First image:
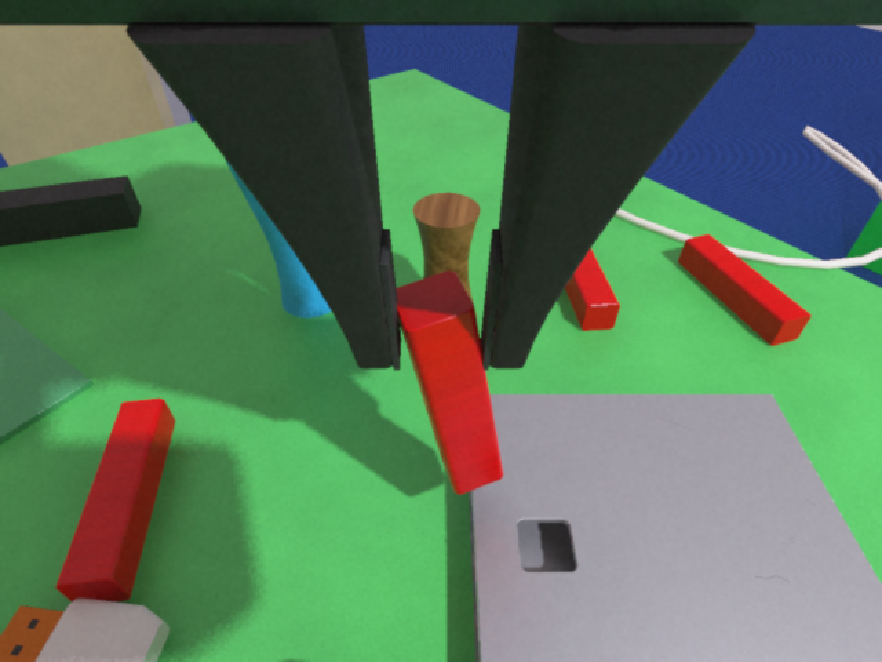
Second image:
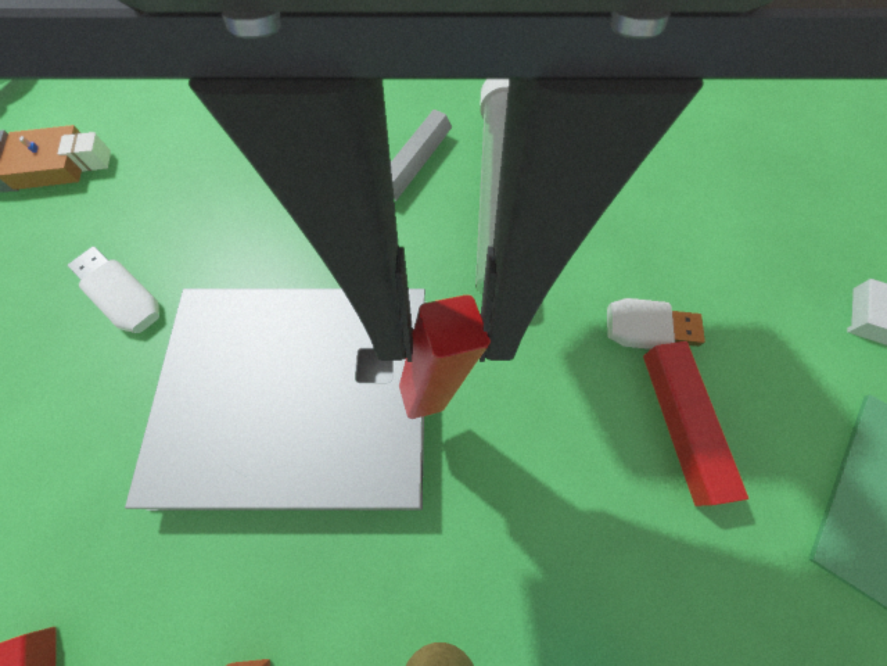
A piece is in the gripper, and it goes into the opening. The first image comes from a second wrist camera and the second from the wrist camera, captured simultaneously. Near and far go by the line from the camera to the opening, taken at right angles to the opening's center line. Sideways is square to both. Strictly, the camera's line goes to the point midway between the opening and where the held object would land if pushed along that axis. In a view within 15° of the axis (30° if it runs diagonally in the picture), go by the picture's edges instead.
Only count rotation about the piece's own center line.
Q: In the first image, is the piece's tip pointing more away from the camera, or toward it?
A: away

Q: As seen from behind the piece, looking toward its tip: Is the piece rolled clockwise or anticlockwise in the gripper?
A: anticlockwise
